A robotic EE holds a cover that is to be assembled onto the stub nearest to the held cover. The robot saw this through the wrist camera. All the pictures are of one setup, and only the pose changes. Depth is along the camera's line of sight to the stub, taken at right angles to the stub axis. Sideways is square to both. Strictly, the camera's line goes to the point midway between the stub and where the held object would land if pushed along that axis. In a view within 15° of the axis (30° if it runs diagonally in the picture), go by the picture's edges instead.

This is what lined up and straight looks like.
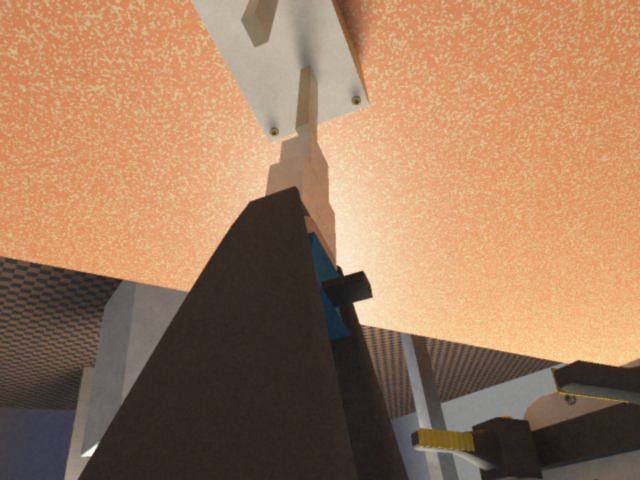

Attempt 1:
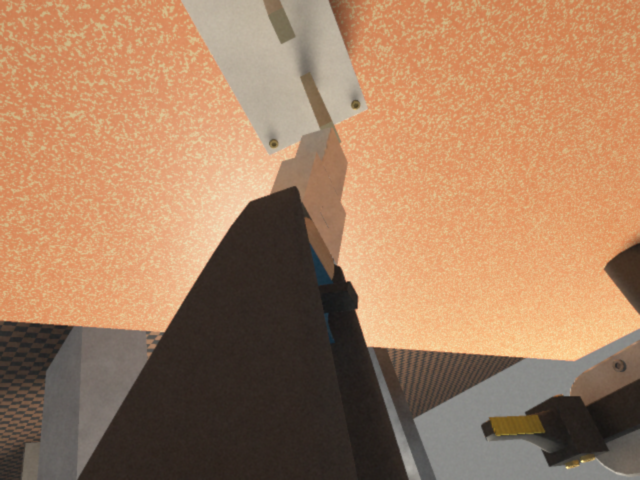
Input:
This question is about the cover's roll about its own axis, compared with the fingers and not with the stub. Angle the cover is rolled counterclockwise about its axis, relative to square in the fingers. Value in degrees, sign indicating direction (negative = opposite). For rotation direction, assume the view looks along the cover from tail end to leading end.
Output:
+0.1
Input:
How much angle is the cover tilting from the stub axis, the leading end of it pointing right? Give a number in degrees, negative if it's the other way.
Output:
+19.6
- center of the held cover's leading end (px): (325, 149)
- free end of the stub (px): (330, 135)
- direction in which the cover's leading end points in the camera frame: [0.15, -0.70, 0.70]
